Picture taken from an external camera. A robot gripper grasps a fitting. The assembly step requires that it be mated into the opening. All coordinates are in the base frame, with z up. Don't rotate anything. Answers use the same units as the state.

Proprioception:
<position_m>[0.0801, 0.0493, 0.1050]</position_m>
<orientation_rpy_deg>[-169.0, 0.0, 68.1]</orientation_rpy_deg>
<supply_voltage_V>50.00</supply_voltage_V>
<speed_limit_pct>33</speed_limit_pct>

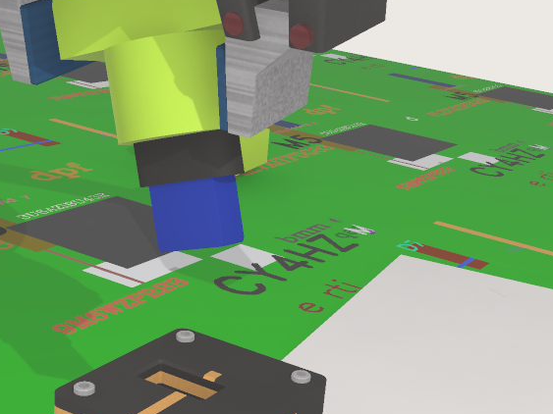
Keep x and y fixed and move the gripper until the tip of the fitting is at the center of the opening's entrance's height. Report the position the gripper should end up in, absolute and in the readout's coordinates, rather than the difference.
[0.0801, 0.0493, 0.0720]
